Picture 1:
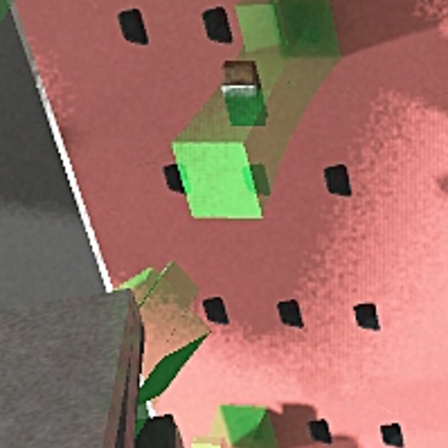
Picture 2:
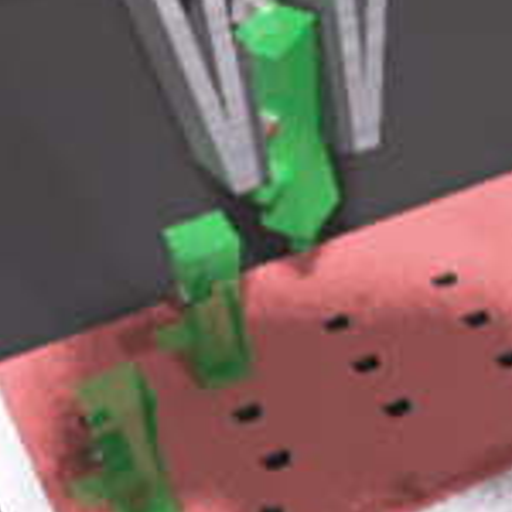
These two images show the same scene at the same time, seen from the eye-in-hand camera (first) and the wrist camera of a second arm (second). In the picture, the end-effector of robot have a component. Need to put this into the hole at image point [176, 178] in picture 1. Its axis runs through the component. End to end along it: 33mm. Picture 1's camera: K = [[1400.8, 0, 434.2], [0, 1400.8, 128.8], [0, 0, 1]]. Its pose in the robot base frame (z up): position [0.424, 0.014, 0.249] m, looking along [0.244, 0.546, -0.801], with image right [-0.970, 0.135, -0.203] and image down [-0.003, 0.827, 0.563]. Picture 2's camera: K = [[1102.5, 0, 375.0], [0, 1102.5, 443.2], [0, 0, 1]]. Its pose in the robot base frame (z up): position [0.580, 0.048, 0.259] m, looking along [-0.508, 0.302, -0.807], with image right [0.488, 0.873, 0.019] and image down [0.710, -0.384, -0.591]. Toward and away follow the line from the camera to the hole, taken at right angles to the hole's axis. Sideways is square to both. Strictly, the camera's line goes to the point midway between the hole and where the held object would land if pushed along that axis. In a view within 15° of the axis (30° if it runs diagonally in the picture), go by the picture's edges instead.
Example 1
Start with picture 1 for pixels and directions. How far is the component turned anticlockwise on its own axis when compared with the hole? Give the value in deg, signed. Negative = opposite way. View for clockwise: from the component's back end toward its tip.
+31.1
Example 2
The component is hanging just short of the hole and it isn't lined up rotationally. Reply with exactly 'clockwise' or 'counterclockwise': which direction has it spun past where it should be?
counterclockwise
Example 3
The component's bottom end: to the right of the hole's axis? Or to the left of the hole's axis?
right
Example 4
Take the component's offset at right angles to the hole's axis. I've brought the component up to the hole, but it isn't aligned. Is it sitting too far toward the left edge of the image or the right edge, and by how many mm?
The right edge, 5.4 mm
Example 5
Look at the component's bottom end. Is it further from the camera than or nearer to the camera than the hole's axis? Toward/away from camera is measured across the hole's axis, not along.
nearer
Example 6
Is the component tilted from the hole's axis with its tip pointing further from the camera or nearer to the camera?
further
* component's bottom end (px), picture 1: [179, 279]
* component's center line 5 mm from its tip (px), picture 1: [159, 309]
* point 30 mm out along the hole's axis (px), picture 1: [70, 357]
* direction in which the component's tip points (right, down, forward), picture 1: [0.22, -0.48, 0.85]
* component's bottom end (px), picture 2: [305, 241]
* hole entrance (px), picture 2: [397, 408]
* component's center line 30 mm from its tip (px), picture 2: [274, 54]
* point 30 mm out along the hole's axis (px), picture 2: [406, 265]
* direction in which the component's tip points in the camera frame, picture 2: [0.07, 0.55, 0.83]
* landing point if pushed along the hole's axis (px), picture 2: [311, 371]
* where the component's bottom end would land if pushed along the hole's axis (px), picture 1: [265, 120]
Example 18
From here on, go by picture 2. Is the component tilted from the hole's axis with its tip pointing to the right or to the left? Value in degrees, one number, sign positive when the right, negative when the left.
+4.9
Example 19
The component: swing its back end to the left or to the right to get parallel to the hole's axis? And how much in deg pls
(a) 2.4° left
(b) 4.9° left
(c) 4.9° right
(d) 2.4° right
c
